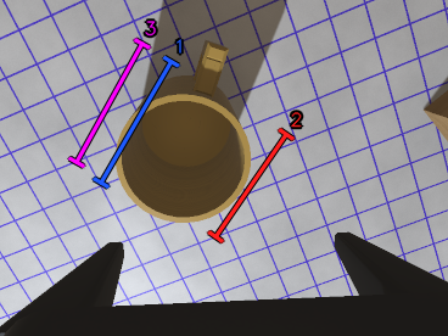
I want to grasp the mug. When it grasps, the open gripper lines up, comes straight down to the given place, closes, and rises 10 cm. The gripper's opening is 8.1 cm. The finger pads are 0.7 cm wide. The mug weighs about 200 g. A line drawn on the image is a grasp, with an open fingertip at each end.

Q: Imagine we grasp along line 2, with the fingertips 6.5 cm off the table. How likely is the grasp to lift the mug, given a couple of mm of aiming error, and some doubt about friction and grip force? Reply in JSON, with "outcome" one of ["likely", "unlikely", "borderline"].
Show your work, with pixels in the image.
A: Open fingertips: [215, 236] and [286, 134]
Way in: clear.
Between the pads: nothing. They close 0.7 cm to the side of it.
Answer: {"outcome": "unlikely"}
